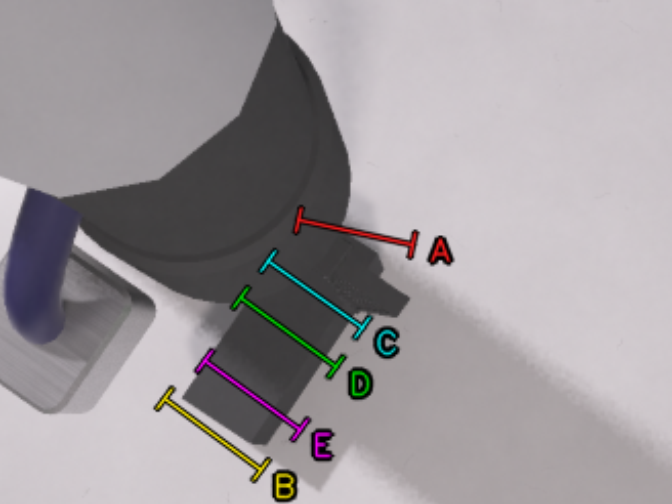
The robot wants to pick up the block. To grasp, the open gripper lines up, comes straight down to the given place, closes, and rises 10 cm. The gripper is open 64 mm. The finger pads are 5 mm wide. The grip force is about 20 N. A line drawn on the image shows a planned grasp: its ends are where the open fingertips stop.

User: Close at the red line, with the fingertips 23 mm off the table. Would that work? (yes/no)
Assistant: no
